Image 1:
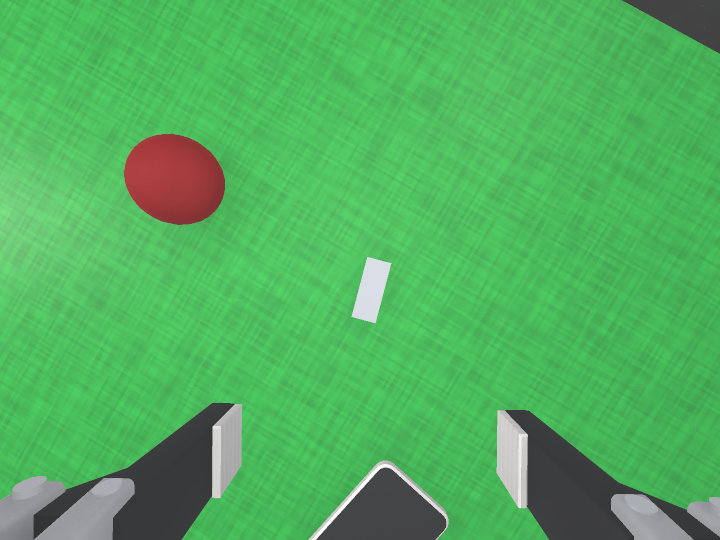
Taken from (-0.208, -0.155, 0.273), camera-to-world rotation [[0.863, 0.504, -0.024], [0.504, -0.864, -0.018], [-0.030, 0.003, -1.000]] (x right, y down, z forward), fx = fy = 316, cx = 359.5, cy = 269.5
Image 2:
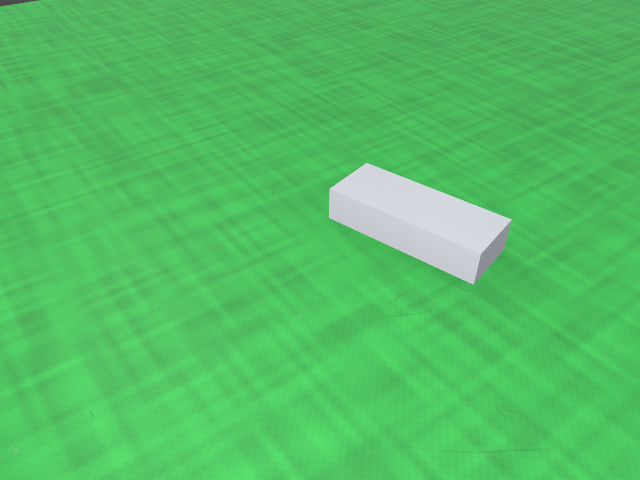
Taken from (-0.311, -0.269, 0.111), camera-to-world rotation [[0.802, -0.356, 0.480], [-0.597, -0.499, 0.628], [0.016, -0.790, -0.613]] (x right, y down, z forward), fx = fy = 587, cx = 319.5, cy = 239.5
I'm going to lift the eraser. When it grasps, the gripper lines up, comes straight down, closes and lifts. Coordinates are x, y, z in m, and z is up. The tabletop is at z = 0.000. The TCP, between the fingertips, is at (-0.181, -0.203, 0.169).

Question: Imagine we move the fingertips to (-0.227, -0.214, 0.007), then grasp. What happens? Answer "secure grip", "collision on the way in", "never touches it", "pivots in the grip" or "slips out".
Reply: collision on the way in

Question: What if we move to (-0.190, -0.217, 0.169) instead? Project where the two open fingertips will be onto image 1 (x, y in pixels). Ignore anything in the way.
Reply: (198, 457) and (450, 464)

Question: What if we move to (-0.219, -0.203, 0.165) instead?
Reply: (153, 371) and (393, 376)
